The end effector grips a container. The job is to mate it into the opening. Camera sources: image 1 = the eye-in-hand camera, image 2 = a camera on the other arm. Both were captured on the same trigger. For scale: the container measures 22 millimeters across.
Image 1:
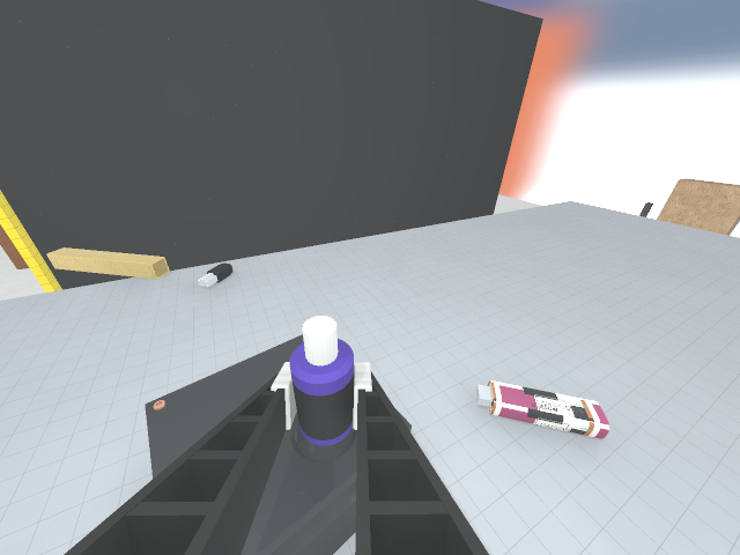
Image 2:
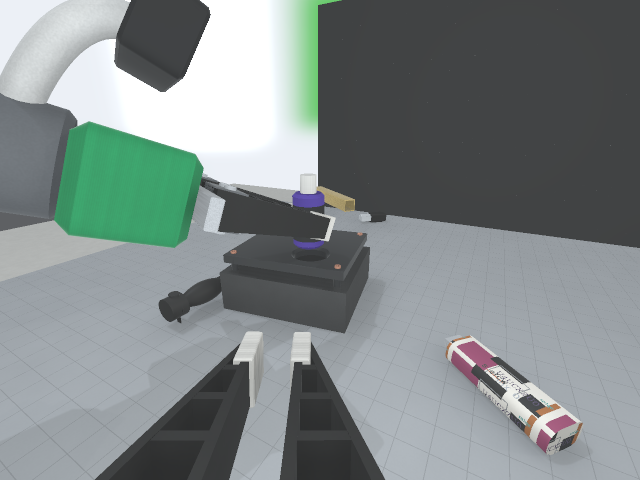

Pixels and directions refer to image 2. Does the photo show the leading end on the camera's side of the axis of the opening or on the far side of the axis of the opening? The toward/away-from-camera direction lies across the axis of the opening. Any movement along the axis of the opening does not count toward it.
camera's side
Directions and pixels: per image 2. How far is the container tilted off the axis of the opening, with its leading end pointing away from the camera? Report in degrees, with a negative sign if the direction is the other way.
0.0
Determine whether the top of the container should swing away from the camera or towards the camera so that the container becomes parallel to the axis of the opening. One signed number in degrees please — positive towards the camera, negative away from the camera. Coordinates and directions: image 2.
0.0
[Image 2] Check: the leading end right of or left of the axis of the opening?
left
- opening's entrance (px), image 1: x=324, y=426
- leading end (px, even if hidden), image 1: x=327, y=421
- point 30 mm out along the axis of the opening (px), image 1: x=320, y=379
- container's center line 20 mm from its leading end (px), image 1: x=324, y=388
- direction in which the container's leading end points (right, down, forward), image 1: [-0.02, 0.87, 0.50]
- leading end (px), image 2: x=308, y=244
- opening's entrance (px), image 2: x=310, y=253
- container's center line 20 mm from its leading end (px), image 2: x=308, y=218
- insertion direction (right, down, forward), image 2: [0.00, 0.94, 0.34]
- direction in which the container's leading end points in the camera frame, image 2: [0.00, 0.94, 0.34]
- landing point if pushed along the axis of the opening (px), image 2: x=309, y=255
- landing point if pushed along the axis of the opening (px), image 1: x=328, y=432
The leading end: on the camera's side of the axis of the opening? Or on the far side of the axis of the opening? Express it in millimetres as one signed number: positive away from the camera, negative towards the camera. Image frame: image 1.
-3.1
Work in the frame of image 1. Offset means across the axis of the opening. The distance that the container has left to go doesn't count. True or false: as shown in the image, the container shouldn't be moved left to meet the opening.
False
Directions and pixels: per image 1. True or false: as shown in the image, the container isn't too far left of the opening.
True
